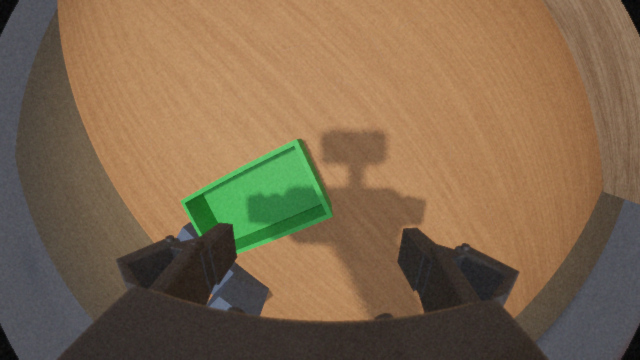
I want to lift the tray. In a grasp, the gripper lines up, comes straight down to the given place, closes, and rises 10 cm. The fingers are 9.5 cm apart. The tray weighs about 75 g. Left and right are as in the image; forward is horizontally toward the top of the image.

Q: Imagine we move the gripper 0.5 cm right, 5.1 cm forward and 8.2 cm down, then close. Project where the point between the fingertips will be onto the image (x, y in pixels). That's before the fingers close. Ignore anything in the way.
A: (325, 145)

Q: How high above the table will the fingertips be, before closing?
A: 2.2 cm

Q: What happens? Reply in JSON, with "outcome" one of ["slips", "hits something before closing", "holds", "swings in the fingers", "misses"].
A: {"outcome": "hits something before closing"}

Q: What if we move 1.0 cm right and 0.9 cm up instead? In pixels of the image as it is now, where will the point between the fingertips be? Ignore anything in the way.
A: (335, 255)

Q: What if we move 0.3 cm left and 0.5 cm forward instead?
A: (311, 239)
